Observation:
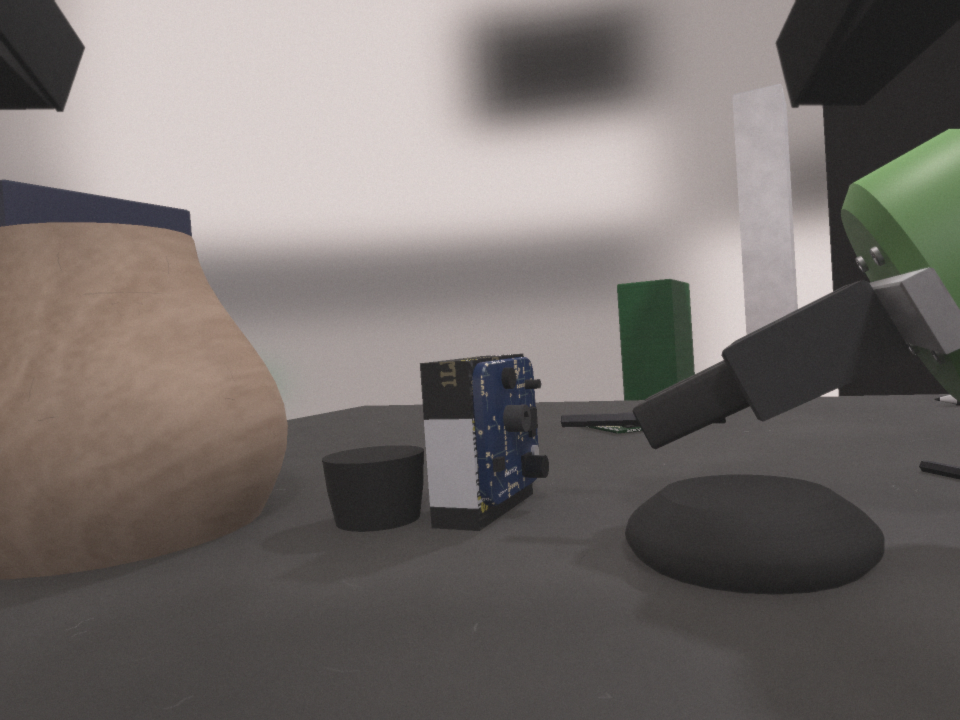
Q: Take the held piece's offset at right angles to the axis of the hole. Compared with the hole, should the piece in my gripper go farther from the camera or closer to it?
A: It should go closer to the camera.

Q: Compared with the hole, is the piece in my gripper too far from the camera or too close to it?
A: It's too far from the camera.

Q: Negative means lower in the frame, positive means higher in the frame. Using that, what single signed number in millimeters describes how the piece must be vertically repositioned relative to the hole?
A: +1.1 mm

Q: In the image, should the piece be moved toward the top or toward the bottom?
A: Top
